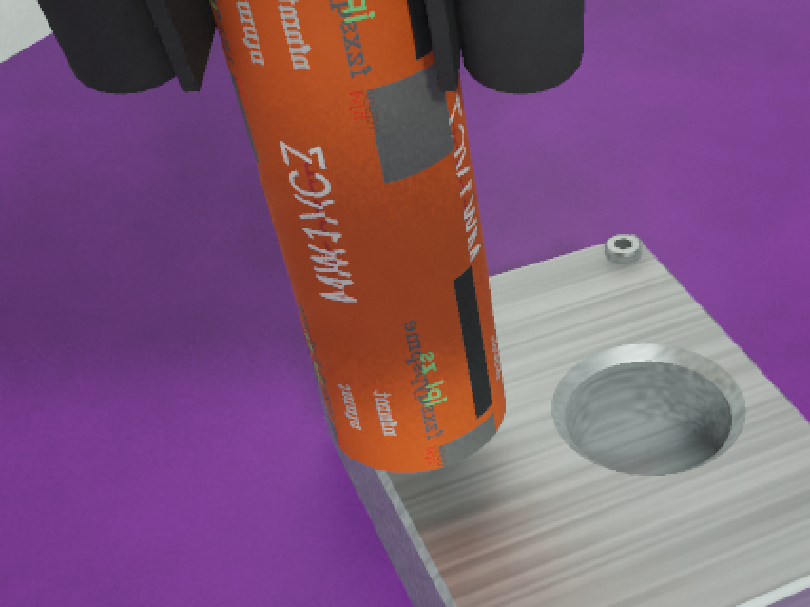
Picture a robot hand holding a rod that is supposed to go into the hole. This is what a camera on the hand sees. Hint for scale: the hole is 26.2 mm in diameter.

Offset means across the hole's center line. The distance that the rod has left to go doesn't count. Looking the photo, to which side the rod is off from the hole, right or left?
Left

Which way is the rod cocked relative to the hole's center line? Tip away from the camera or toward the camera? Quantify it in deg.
toward, 1°

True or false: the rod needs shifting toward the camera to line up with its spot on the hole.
False

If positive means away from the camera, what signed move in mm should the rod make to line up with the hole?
+7.0 mm
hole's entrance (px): (648, 405)
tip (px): (419, 411)
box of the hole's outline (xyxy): [564, 351, 732, 465]
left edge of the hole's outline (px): (564, 410)
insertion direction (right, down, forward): [0.00, 0.71, 0.71]
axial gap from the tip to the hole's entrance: 7.8 mm
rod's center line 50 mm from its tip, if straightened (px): (368, 88)
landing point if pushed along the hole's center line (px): (425, 450)
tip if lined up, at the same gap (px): (649, 367)
